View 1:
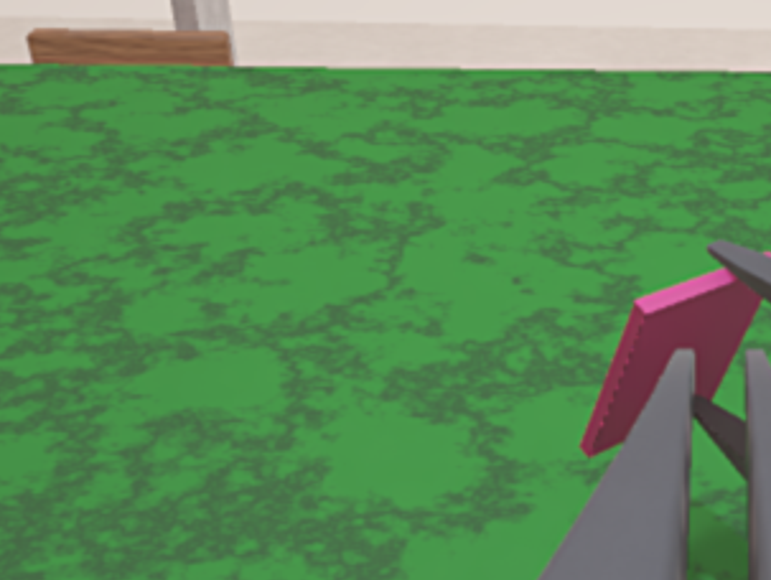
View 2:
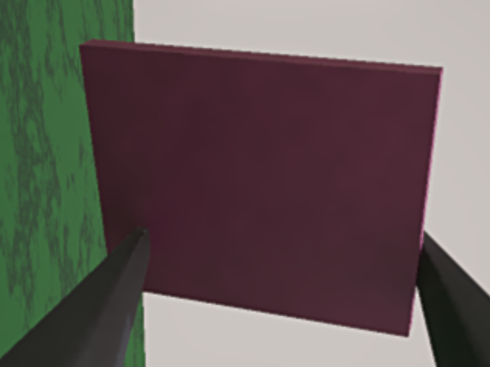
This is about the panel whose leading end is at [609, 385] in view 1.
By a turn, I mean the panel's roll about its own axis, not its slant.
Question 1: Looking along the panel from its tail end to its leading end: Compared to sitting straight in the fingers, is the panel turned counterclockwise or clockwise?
Counterclockwise

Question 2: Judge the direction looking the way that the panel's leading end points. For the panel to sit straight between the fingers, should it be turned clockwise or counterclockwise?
Clockwise
